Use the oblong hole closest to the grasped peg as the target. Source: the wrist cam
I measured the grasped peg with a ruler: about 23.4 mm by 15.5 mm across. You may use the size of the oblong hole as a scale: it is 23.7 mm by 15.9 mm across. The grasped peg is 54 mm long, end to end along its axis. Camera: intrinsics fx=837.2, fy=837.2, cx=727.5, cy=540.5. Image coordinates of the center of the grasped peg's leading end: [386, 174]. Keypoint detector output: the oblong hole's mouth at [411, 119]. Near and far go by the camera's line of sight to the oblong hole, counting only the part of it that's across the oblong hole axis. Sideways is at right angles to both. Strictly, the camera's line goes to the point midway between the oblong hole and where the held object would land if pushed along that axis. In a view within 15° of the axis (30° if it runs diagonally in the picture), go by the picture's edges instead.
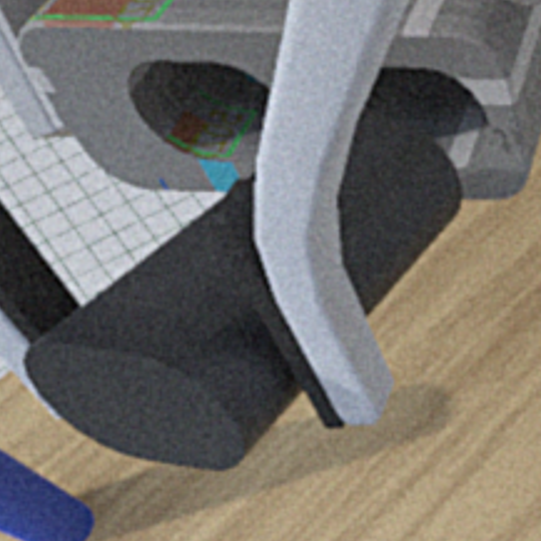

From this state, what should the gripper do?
Tilt the grasped peg's back end 13° right, pivoting on its leading end. Move the grasped peg 1.1 mm closer to the camera. Then push it straight in.
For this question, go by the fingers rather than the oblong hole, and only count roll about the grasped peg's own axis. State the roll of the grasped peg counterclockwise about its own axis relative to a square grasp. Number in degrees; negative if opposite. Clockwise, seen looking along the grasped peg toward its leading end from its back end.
0
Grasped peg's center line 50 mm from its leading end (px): [159, 387]
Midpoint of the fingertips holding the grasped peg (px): [234, 410]
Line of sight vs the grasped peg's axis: 41°
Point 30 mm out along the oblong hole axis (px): [355, 248]
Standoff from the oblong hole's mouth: 12.5 mm
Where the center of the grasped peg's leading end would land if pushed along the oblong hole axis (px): [407, 124]
